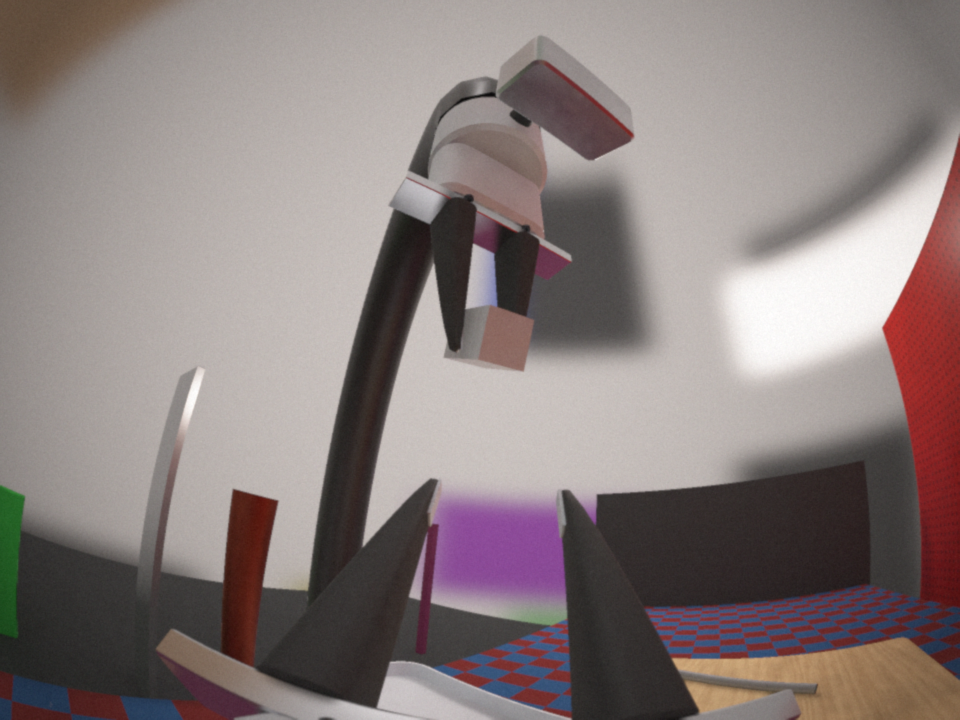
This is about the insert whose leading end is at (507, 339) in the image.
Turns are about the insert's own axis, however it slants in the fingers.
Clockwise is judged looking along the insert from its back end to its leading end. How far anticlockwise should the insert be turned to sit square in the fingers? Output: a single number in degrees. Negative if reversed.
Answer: 3

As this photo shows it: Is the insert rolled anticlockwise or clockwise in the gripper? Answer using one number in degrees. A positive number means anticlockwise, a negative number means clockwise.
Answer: 3
